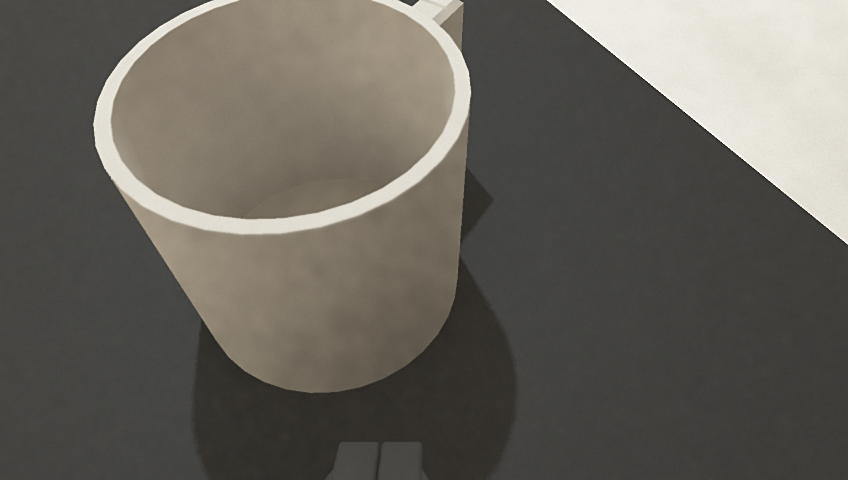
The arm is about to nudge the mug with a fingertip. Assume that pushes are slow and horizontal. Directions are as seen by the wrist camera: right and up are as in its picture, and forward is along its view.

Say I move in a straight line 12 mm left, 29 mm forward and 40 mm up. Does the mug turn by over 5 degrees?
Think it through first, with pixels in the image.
The push goes from (381, 455) to (341, 264).
In the image, it goes mostly up.
The center of mass is at (329, 199). Projected to the push's height, it's at (327, 186).
The push's line passes through the center of mass.
Pushing up, through the center of mass, slides it with almost no turn.
Answer: No
